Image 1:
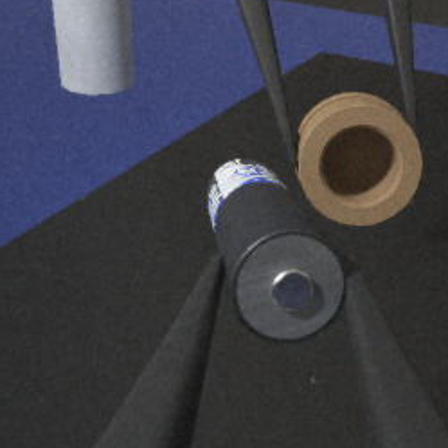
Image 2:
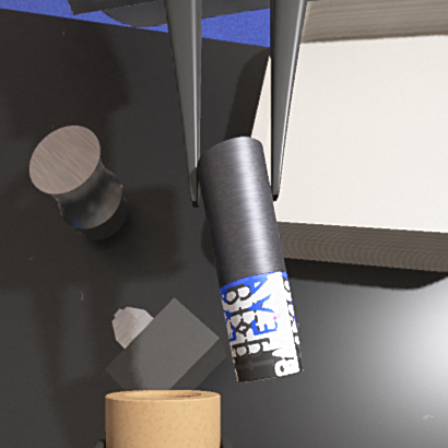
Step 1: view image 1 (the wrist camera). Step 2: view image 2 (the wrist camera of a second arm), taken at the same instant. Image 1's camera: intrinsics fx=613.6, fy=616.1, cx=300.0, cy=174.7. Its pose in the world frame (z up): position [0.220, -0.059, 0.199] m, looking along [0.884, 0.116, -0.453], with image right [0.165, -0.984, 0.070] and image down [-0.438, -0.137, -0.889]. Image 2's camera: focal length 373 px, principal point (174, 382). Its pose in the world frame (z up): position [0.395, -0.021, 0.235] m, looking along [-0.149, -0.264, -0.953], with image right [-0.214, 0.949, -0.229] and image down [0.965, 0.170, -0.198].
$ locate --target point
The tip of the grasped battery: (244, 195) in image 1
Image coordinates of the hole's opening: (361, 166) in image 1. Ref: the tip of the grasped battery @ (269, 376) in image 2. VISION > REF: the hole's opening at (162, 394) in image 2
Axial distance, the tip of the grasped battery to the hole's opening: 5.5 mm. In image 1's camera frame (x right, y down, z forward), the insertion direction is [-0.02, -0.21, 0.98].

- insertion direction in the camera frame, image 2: [0.01, 1.00, 0.06]
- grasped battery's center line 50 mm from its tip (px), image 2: (241, 221)
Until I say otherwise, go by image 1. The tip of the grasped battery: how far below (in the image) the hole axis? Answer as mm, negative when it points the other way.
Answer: 6.9
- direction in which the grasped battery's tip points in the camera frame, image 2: [0.19, 0.98, 0.03]
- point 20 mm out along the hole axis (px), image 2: (162, 331)
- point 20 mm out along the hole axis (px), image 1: (369, 182)
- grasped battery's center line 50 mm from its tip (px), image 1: (272, 251)
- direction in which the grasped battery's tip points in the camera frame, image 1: [-0.20, -0.20, 0.96]
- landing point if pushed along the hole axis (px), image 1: (245, 190)
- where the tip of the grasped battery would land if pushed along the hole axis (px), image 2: (269, 393)
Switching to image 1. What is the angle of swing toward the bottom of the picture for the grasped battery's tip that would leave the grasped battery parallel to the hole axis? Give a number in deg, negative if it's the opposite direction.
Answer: 0
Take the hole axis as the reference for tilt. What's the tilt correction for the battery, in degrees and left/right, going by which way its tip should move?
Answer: 11° right
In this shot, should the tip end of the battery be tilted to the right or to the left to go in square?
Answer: It should be tilted to the right.
